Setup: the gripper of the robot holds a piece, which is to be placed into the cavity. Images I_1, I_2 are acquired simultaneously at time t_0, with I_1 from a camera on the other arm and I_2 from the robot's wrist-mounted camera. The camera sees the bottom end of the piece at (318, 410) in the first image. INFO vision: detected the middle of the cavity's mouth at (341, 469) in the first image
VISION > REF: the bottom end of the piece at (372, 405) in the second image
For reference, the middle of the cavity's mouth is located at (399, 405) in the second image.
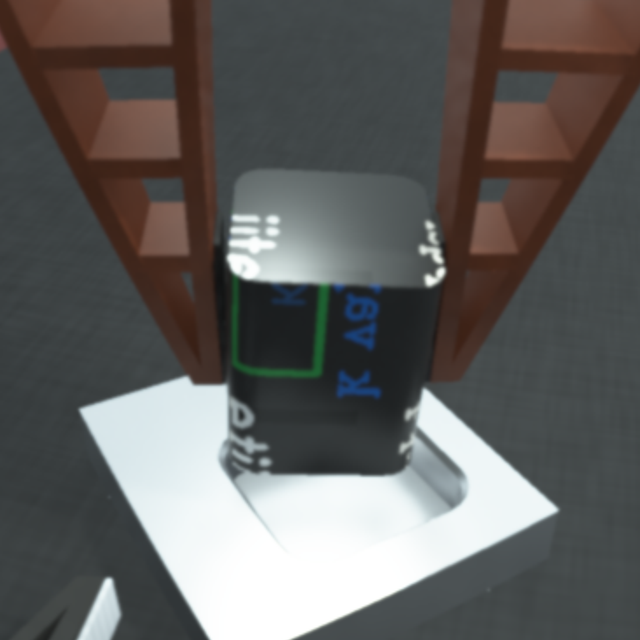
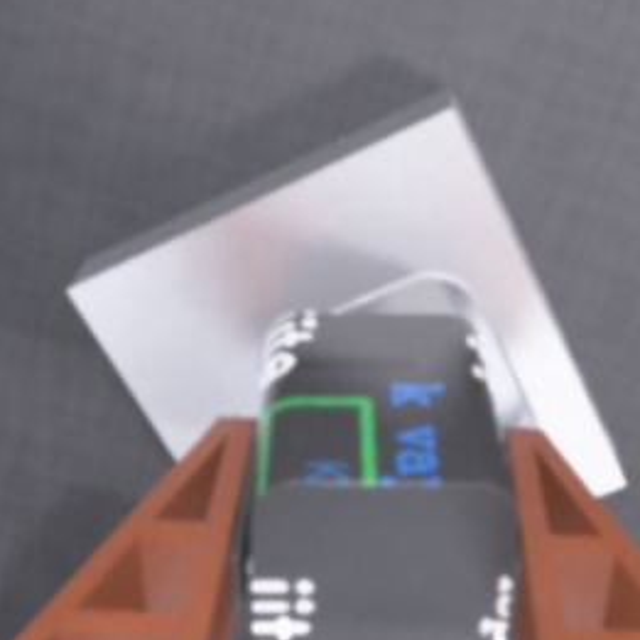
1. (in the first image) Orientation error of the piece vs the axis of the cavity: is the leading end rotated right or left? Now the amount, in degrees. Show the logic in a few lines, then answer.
Leading end at (318, 410)
30 mm back along its center line: (331, 247)
If it were straight, that would be at (318, 236)
The difference has a component of 13.5 px right
At about 7.46 px/mm, that's 13.5 / 7.46 = 1.8 mm
Its rear end leans asin(1.8 / 30) = 3° that way, so its leading end points left
Final answer: 3° left
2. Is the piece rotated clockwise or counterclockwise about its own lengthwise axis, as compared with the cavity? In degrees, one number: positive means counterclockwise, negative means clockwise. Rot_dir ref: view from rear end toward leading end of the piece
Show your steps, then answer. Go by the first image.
Across its leading end, its midline runs from (229, 407) to (405, 412)
Matched to the cavity, that would run from (238, 437) to (391, 384)
So it's rolled about 28° clockwise
Final answer: -28
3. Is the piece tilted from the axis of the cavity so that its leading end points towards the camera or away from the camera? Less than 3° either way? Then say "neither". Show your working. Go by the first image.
Leading end at (318, 410)
30 mm back along its center line: (331, 247)
If it were straight, that would be at (318, 236)
The difference has a component of 9.7 px towards the camera
At about 3.6 px/mm, that's 9.7 / 3.6 = 2.7 mm
Its rear end leans asin(2.7 / 30) = 5° that way, so its leading end points away from the camera
Final answer: away
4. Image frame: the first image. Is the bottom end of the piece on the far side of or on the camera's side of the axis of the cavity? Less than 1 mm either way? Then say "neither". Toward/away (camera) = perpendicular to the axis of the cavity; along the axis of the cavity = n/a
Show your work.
The first image: leading end at (318, 410), cavity at (341, 469)
The second image: leading end at (372, 405), cavity at (399, 405)
Let g be the gap along the axis, d the offset away from the first image's camera, and s the offset to the right in the first image
s ≈ -3.6 mm
In the first image it looks 8.9 mm out along the axis: 0.74 g + 0.68 d + 0.01 s = 8.9
In the second image it looks 0.1 mm out along the axis: 0.47 g - 0.88 d + 0.07 s = 0.1
Solving: g = 8.3 mm, d = 4.1 mm
Final answer: far side
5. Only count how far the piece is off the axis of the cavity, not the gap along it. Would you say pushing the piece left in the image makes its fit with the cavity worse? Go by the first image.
Yes
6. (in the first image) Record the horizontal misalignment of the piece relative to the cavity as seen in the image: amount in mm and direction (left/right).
3.6 mm left
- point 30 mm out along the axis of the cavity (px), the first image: (344, 305)
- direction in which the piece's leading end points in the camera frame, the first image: [-0.12, 0.83, 0.54]
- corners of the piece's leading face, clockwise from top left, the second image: (264, 311), (486, 314), (470, 490), (268, 489)
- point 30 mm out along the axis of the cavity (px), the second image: (397, 530)
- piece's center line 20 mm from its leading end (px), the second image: (377, 503)
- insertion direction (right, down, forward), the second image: [0.03, -0.45, 0.89]
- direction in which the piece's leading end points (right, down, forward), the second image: [-0.03, -0.54, 0.84]
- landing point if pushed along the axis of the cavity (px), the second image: (374, 376)
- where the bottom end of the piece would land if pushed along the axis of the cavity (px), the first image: (318, 451)
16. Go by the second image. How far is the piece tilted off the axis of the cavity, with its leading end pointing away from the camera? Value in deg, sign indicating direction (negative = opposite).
-5
